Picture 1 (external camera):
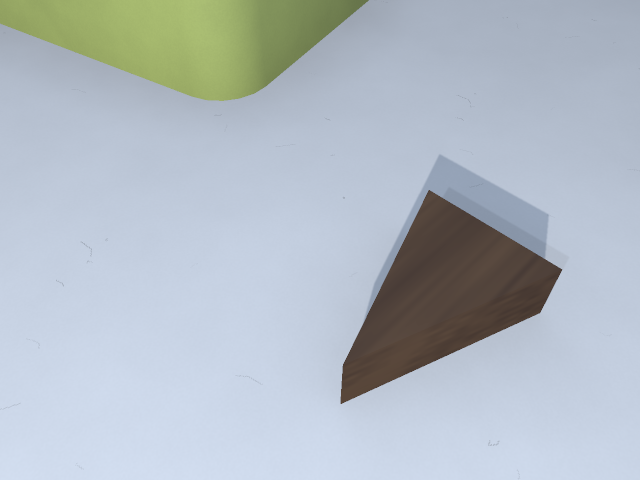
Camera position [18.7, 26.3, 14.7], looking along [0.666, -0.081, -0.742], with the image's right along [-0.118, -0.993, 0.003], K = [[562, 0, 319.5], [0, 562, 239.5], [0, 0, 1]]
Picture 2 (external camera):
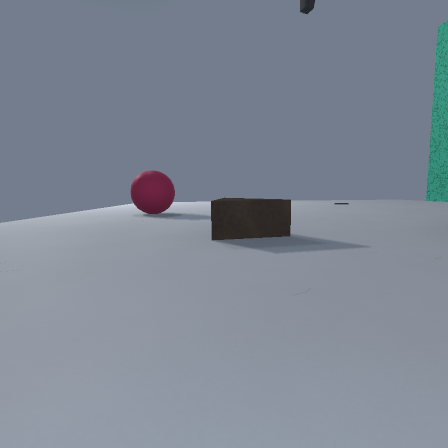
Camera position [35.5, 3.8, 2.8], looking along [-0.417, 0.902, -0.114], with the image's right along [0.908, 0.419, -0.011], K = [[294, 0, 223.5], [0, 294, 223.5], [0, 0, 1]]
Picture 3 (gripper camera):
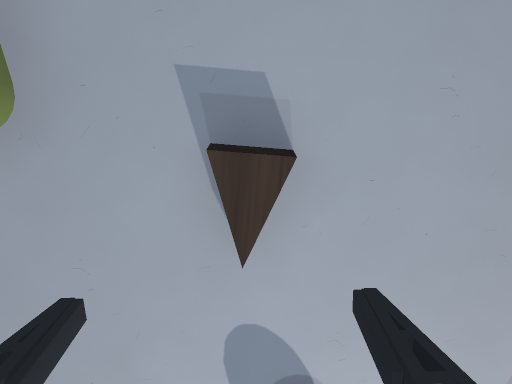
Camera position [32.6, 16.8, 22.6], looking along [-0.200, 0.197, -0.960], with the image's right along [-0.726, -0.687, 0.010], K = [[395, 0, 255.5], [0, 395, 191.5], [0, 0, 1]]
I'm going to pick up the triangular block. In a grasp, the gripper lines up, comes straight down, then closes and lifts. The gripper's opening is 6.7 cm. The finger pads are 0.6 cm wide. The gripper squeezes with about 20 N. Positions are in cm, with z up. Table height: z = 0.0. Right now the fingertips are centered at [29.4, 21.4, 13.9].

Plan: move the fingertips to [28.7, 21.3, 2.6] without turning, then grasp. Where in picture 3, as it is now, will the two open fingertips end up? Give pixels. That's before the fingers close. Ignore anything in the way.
[182, 195] and [309, 191]

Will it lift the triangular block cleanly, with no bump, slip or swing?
No

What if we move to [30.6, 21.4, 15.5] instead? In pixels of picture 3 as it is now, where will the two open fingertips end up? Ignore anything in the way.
[4, 320] and [332, 309]

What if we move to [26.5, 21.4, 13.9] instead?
[173, 373] and [425, 365]

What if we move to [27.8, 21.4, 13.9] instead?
[135, 344] and [393, 336]
